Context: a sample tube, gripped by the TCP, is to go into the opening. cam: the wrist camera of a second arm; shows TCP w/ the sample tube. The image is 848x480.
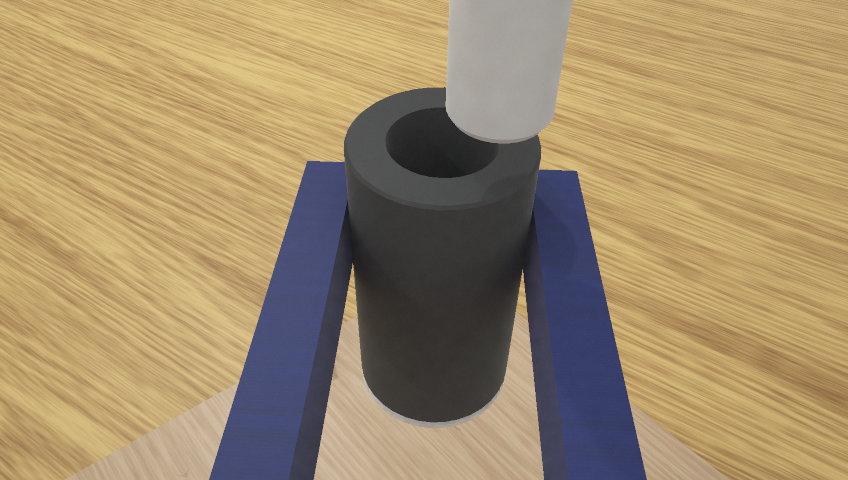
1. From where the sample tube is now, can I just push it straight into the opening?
No. Move the sample tube 6.7 mm left and 3.0 mm to the far side. Then guide it straight in.

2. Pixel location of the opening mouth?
(442, 140)

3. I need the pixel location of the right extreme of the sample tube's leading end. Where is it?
(547, 116)

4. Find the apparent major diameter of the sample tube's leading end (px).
97

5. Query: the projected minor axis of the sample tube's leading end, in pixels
56

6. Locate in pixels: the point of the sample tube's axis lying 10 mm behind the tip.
(506, 37)

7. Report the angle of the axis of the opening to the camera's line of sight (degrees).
53

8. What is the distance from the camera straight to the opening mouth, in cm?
9.4 cm

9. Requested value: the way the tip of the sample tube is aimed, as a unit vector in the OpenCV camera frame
[-0.01, 0.71, 0.71]

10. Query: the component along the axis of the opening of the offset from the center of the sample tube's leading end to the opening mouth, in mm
6.8

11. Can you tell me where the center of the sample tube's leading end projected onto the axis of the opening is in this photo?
(444, 96)

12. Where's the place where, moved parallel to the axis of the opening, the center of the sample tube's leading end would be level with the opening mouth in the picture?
(494, 158)
